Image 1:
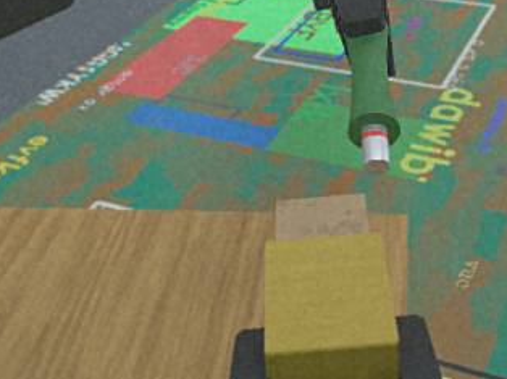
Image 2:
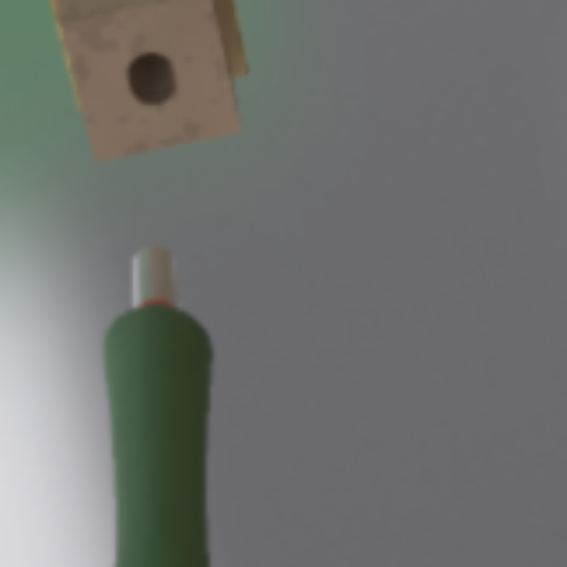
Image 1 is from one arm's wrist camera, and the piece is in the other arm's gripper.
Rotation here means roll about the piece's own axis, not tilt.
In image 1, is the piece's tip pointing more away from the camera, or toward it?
Toward
